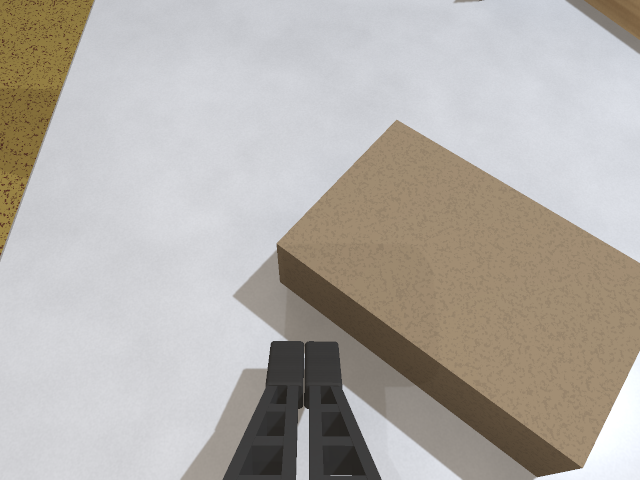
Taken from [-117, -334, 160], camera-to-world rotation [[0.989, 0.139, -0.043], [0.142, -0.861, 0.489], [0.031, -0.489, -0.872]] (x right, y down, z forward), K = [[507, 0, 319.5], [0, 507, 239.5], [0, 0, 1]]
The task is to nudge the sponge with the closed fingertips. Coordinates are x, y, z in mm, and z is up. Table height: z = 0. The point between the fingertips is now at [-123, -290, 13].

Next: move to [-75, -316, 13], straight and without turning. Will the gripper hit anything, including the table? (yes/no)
no

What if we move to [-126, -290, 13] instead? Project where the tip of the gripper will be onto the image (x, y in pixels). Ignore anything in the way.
[293, 350]

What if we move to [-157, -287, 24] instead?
[186, 315]

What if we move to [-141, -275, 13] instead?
[255, 299]

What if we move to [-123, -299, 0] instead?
[299, 393]
